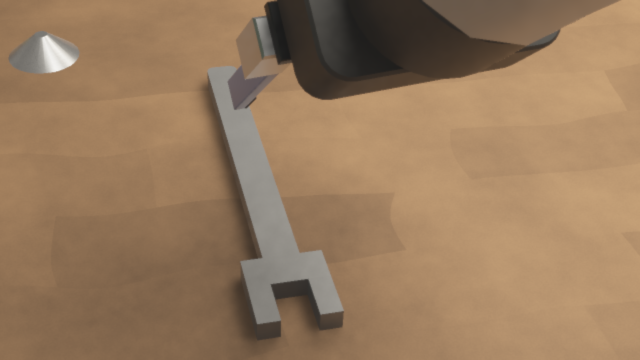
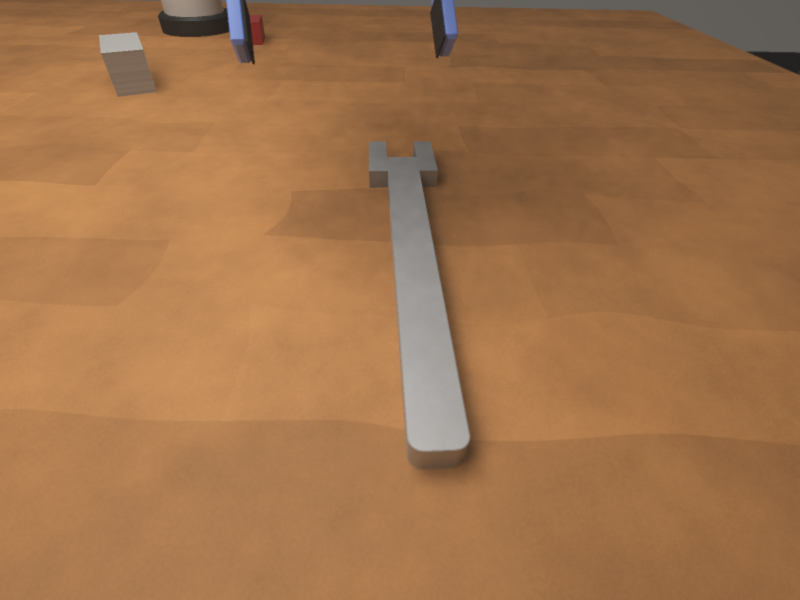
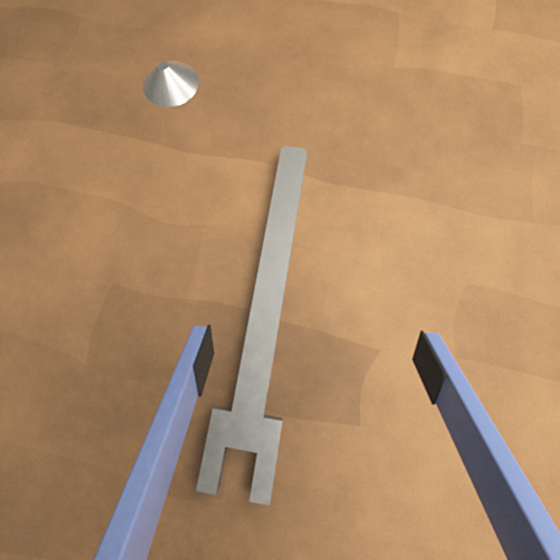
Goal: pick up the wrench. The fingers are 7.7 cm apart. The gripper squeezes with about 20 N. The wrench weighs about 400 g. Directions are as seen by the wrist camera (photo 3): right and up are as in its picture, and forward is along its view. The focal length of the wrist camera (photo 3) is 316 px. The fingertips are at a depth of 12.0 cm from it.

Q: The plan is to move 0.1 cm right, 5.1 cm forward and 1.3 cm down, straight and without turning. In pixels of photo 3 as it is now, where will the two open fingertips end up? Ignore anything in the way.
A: (234, 345) and (376, 349)

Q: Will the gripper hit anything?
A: No

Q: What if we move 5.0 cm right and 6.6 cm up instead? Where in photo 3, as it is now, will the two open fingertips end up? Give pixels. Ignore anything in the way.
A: (344, 165) and (549, 168)

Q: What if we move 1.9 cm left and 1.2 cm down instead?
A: (162, 370) and (364, 377)

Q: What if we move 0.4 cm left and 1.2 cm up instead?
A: (201, 306) and (404, 312)

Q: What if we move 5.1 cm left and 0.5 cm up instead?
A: (78, 325) and (279, 331)

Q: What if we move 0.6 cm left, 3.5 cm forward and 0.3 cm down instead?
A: (215, 332) and (371, 337)

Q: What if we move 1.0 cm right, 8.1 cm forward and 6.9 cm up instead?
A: (254, 207) and (376, 209)

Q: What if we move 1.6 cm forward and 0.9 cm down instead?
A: (220, 352) and (399, 357)

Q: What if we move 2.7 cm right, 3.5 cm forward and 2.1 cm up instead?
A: (282, 284) and (440, 288)
